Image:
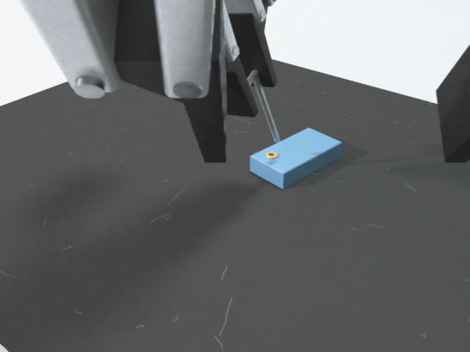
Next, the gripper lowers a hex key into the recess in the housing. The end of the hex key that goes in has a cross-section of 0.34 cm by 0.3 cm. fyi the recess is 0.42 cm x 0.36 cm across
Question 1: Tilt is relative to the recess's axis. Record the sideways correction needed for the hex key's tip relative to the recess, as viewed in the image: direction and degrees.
Left, 16°
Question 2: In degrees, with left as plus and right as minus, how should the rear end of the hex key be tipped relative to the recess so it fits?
-16°
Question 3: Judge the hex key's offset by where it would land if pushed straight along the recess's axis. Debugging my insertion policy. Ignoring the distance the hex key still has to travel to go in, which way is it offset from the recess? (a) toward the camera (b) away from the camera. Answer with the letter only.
a
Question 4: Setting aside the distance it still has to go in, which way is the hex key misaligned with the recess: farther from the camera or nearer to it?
Nearer
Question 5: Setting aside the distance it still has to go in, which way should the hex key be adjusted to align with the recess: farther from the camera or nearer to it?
Farther
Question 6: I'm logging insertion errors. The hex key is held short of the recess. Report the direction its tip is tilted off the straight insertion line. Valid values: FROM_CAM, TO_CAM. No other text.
FROM_CAM
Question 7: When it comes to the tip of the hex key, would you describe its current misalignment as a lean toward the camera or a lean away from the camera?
Away
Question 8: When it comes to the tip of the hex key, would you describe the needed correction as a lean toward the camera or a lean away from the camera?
Toward
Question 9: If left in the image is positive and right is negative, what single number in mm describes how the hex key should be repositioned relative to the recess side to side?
+3.2 mm
